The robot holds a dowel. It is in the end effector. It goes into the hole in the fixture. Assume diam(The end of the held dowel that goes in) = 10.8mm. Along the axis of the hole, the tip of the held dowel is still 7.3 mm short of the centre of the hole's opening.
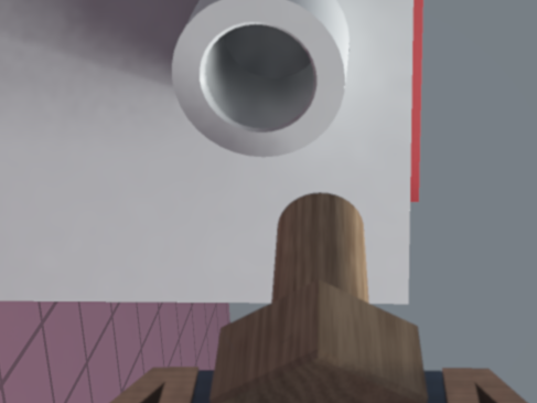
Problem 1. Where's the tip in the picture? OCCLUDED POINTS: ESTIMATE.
[320, 223]

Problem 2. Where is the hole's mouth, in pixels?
[258, 78]

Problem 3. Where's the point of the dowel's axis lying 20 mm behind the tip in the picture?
[320, 319]

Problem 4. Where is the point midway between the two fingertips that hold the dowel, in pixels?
[320, 400]

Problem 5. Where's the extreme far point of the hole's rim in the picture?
[249, 128]

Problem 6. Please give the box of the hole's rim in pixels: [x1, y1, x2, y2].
[203, 25, 313, 129]

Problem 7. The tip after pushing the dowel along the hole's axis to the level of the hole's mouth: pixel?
[323, 195]

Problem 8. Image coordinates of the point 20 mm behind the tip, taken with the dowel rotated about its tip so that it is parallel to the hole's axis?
[309, 317]

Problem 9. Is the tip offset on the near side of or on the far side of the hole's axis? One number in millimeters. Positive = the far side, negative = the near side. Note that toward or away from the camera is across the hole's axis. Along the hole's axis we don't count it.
+14.3

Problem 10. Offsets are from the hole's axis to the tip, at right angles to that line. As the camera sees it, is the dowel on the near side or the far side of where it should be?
the far side
